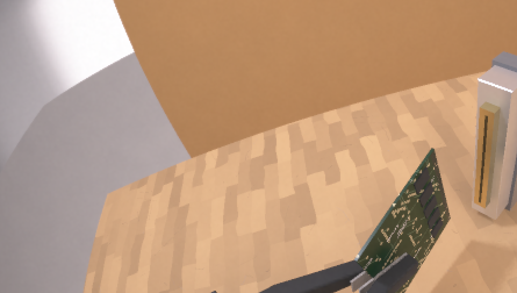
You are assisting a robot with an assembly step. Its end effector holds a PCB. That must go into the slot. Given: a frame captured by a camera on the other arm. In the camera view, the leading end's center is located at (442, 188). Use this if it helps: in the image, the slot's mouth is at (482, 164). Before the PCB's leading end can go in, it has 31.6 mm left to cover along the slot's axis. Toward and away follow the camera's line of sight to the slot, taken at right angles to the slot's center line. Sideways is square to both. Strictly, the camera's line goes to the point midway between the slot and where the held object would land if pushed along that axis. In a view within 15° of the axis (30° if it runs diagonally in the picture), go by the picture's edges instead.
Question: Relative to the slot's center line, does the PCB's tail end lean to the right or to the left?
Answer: Right
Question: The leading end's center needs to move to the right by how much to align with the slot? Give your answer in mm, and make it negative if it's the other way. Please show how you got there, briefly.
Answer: Leading end at (442, 188), slot at (482, 164)
Gap along the axis ≈ 31.6 mm
Pushed straight in, it lands at (470, 158)
Its miss has a component of 13.2 px to the left
Scale that way ≈ 1.53 px/mm
Offset = 13.2 / 1.53 = 8.6 mm
=> 8.6
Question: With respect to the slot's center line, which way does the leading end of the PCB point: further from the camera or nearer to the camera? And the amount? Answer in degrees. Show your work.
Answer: If it were straight, the PCB would be seen about 59° from end-on
It's seen about 66° from end-on
Its tail end leans 66 - 59 = 7° further from the camera, so its leading end points nearer to the camera
=> 7 deg nearer
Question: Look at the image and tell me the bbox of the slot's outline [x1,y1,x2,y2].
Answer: [478, 116, 487, 201]
